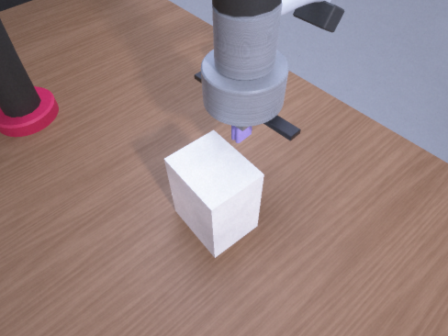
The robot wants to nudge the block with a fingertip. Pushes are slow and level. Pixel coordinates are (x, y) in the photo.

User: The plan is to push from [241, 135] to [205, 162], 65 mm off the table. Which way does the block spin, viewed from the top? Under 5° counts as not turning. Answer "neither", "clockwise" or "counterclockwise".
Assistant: counterclockwise
